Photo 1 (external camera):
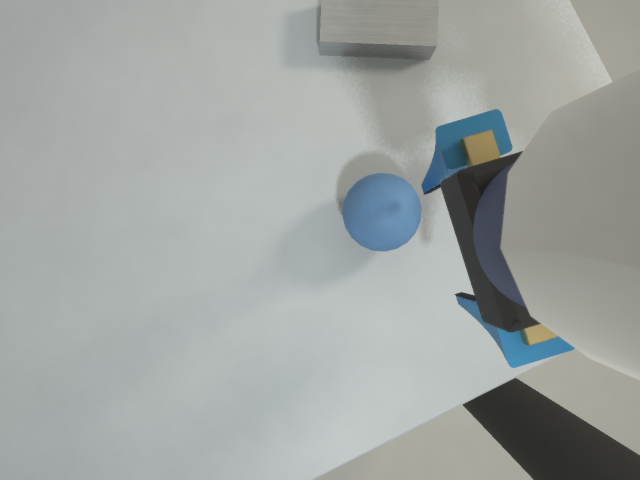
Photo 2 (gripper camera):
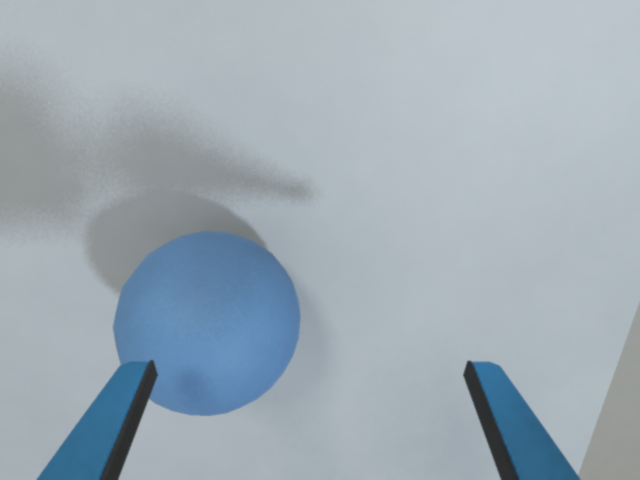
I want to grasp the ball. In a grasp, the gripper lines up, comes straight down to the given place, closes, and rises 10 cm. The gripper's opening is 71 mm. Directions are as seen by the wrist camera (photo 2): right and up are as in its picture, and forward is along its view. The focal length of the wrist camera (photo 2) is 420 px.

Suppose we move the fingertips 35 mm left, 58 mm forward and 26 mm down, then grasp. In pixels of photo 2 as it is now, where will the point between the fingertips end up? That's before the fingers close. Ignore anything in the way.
(219, 390)

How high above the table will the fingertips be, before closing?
39 mm

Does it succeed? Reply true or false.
false
